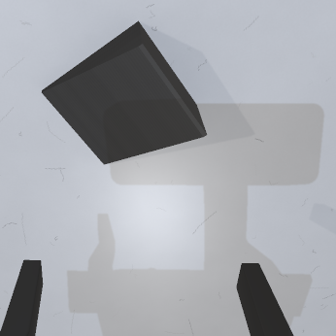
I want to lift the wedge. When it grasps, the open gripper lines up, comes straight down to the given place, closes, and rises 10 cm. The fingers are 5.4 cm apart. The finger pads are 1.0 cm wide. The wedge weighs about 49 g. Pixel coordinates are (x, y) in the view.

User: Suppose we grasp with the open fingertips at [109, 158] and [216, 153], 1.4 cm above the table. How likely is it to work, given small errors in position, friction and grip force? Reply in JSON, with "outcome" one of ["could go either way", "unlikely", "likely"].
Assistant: {"outcome": "unlikely"}
